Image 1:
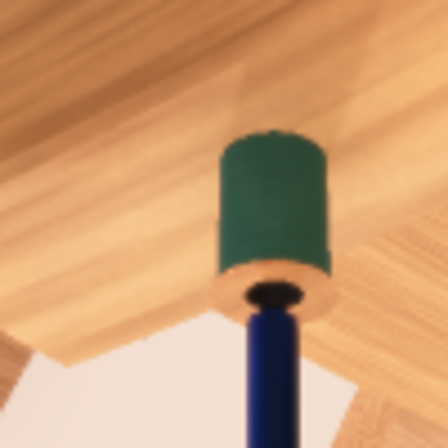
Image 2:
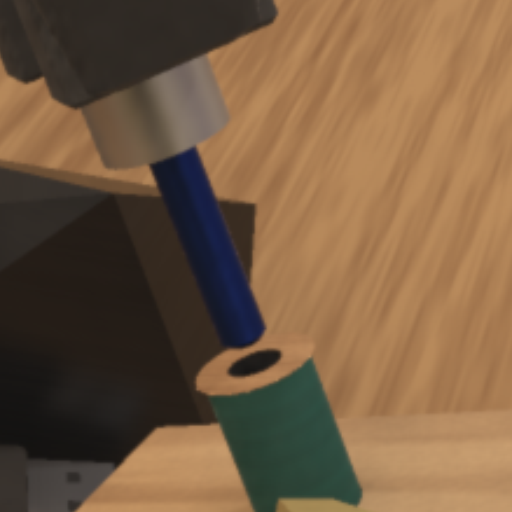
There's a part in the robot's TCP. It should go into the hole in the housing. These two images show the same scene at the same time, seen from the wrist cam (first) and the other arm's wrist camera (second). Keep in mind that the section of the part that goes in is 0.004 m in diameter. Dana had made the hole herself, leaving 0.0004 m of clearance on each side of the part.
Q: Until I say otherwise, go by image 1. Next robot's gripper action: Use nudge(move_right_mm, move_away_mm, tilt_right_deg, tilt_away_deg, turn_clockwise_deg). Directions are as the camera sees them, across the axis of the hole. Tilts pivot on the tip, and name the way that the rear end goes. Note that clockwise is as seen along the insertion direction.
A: nudge(0.1, 0.1, 0, 0, 0)
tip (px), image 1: (272, 316)
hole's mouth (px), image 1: (274, 295)
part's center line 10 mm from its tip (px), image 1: (273, 422)
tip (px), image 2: (245, 341)
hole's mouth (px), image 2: (254, 363)
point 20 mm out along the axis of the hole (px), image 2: (169, 140)
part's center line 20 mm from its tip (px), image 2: (157, 116)
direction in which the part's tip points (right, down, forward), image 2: [0.37, 0.88, 0.30]
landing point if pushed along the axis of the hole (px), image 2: (254, 364)
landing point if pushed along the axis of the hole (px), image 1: (272, 294)
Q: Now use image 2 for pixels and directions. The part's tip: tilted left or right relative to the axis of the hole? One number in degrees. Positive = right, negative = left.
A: 0
